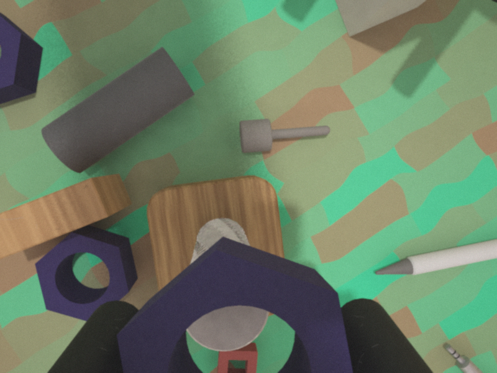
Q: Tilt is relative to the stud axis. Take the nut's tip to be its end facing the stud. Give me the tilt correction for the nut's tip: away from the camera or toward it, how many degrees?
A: Toward the camera, 6°

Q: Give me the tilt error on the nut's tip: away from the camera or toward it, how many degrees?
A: Away from the camera, 6°

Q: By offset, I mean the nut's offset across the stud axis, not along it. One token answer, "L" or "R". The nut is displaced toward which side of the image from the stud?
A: R

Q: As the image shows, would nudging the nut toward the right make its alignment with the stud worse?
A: Yes

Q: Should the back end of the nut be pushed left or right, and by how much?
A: Right, 4°

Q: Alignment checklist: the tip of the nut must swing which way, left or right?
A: left

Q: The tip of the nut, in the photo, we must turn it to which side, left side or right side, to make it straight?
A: left
